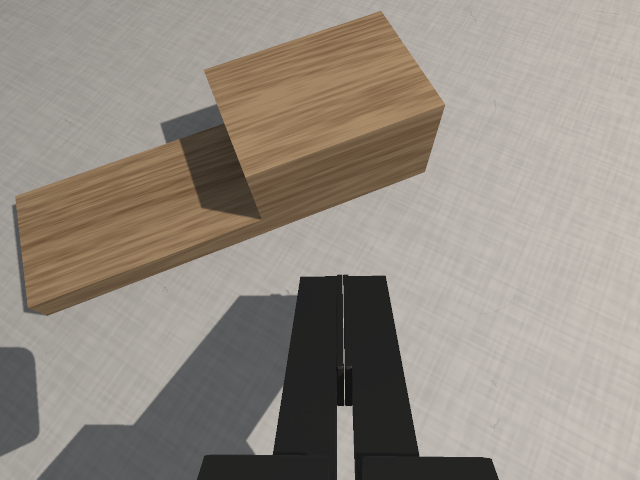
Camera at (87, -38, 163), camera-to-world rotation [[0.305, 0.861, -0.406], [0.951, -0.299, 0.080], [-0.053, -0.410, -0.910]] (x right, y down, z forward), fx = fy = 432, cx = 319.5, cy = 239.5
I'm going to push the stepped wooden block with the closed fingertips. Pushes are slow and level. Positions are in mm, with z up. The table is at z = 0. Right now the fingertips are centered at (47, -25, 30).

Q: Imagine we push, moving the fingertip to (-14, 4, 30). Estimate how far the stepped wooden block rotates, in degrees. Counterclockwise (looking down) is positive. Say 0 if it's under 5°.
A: 14

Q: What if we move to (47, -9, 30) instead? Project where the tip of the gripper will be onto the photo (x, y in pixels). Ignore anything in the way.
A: (387, 276)

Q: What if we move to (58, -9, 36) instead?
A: (403, 303)

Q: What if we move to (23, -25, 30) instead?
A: (320, 227)

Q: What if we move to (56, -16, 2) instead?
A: (373, 329)

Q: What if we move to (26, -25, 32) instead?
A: (321, 232)

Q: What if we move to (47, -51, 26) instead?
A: (265, 320)
